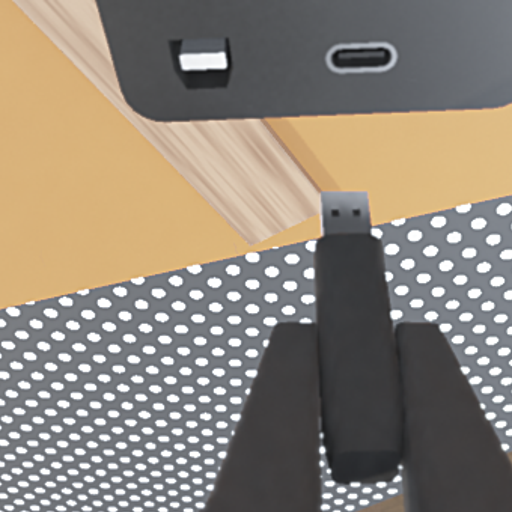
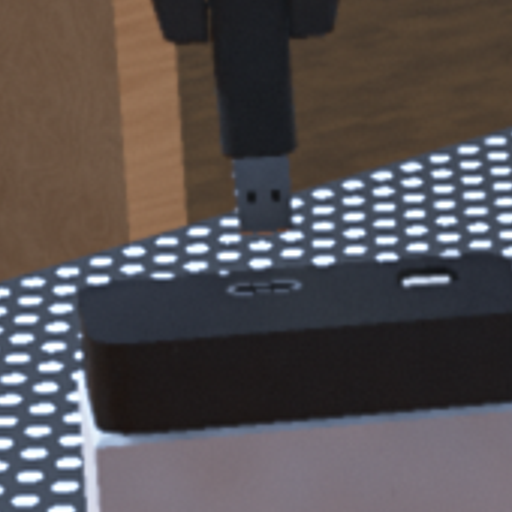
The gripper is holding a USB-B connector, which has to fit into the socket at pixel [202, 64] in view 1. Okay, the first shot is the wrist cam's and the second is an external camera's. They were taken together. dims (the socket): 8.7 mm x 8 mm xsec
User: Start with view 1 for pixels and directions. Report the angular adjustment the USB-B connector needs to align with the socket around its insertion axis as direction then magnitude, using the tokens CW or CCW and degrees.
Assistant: CCW 4

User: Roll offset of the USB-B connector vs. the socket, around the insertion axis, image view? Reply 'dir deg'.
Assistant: cw 4

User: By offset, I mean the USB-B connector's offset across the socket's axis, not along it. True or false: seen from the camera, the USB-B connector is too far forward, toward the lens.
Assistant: False

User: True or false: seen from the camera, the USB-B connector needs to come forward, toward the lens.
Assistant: True

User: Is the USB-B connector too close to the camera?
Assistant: No.

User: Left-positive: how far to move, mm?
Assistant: 22.8 mm

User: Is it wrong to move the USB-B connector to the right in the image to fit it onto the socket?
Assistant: Yes
